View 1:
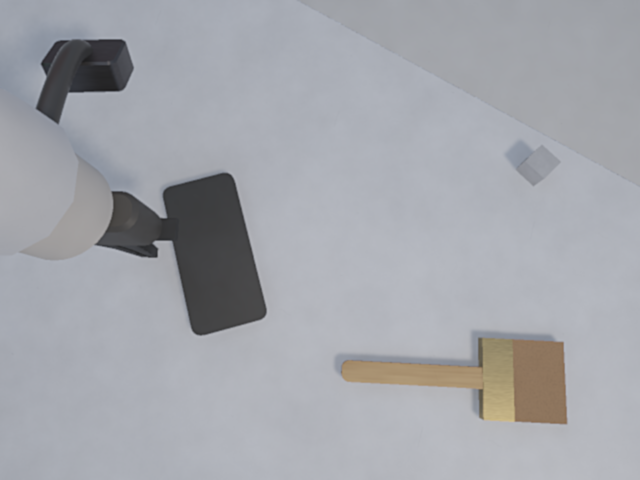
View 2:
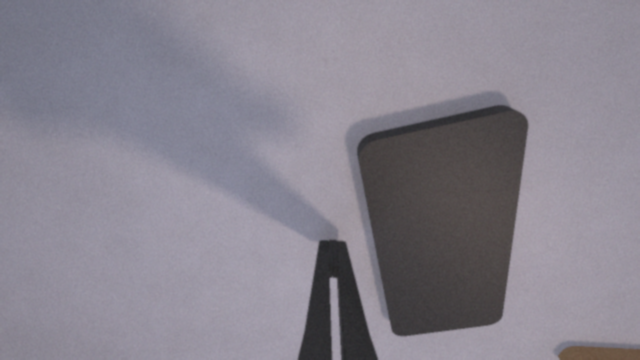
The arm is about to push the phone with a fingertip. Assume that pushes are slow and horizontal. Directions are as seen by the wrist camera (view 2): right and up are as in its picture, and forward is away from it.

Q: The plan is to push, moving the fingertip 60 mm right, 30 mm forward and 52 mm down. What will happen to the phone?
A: It slides, and turns counterclockwise by about 20° (seen from above).

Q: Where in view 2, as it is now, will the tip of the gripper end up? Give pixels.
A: (423, 315)

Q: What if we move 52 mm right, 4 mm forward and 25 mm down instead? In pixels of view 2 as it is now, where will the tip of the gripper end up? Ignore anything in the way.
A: (426, 288)
